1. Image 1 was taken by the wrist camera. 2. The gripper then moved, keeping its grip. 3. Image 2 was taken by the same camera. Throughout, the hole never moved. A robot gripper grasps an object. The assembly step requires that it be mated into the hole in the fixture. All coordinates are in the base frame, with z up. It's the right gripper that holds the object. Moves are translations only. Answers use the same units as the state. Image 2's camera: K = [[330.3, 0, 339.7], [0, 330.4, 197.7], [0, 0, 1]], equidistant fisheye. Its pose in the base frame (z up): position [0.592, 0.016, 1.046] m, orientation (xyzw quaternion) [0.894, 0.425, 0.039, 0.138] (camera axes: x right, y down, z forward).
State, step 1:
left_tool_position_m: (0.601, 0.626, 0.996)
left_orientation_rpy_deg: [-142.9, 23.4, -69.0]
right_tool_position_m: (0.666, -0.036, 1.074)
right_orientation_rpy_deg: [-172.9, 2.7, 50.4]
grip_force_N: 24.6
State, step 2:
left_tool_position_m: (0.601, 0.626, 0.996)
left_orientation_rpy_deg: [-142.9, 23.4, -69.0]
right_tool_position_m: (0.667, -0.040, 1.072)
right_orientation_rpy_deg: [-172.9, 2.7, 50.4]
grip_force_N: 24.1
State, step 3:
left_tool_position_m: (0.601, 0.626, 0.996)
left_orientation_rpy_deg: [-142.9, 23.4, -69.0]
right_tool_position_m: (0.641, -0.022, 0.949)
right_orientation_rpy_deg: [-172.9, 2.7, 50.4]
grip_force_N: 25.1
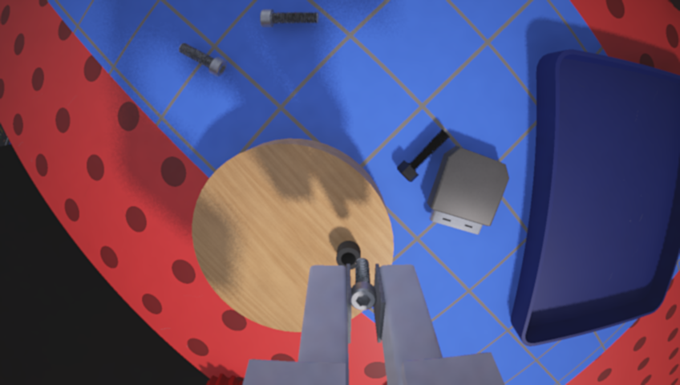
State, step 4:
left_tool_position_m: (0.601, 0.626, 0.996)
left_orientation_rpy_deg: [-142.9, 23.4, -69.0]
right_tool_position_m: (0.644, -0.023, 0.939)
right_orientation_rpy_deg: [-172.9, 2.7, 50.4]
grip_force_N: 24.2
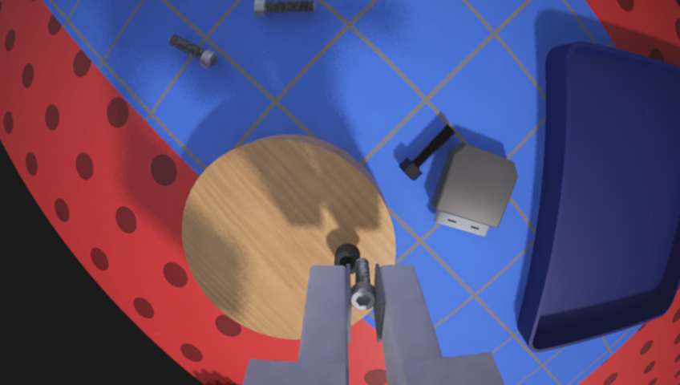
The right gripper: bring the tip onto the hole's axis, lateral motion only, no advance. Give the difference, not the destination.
(-0.004, -0.005, 0.000)
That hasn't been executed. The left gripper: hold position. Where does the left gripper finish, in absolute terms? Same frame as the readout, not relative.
(0.601, 0.626, 0.996)
